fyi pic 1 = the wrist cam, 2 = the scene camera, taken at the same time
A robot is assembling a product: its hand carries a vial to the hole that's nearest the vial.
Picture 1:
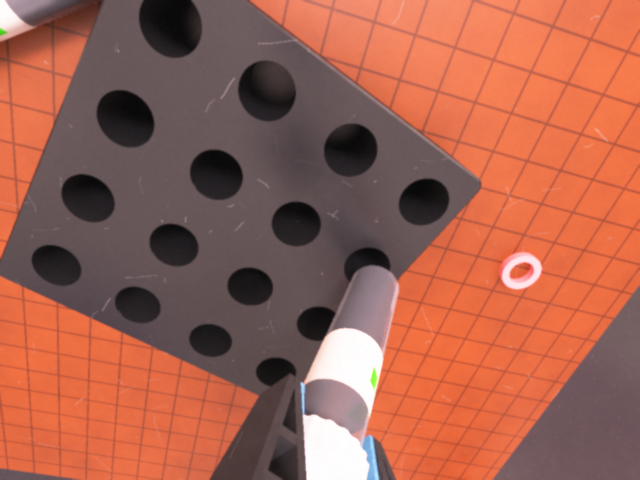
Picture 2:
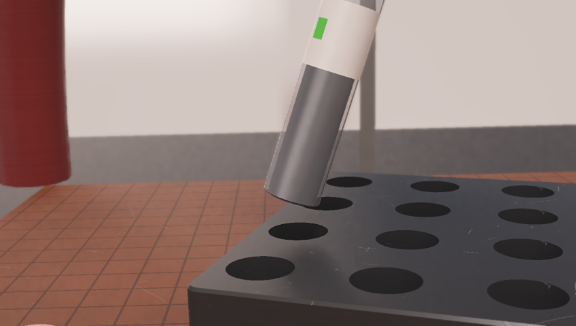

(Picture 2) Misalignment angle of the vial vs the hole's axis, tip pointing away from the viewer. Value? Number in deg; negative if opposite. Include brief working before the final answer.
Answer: If it were straight, the vial would be seen about 75° from end-on
It's seen about 79° from end-on
Its rear end leans 79 - 75 = 4° away from the viewer, so its tip points toward the viewer
Final answer: -4
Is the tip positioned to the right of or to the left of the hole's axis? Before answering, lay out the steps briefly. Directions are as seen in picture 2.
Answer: Tip at (290, 197), hole at (298, 230)
Gap along the axis ≈ 14.8 mm
Pushed straight in, it lands at (291, 230)
Its miss has a component of 6.6 px to the left
Scale that way ≈ 2.25 px/mm
Offset = 6.6 / 2.25 = 2.9 mm
Final answer: left
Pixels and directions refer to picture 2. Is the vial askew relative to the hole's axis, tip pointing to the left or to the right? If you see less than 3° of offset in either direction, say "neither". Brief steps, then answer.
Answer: Tip at (290, 197)
50 mm back along its center line: (325, 88)
If it were straight, that would be at (288, 84)
The difference has a component of 36.9 px to the right
At about 2.34 px/mm, that's 36.9 / 2.34 = 15.8 mm
Its rear end leans asin(15.8 / 50) = 18° that way, so its tip points to the left
Final answer: left
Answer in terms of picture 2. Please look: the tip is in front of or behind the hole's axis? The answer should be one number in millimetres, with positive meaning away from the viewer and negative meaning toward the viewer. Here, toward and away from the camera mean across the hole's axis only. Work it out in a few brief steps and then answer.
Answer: Picture 2: tip at (290, 197), hole at (298, 230)
Picture 1: tip at (374, 285), hole at (367, 268)
Let g be the gap along the axis, d the offset away from picture 2's camera, and s the offset to the right in picture 2
s ≈ -2.9 mm
In picture 2 it looks 14.6 mm out along the axis: 0.95 g + 0.3 d = 14.6
In picture 1 it looks 10.3 mm out along the axis: 0.53 g + 0.71 d - 0.46 s = 10.3
Solving: g = 14.9 mm, d = 1.5 mm
Final answer: 1.5
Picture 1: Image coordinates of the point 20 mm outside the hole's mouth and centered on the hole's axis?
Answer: (372, 287)
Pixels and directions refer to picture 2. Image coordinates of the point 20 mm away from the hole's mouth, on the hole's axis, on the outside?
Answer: (297, 187)
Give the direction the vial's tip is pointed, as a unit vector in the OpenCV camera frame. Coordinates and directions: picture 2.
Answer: [-0.29, 0.94, 0.16]
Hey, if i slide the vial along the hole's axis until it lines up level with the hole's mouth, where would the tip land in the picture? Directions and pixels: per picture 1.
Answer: (370, 271)
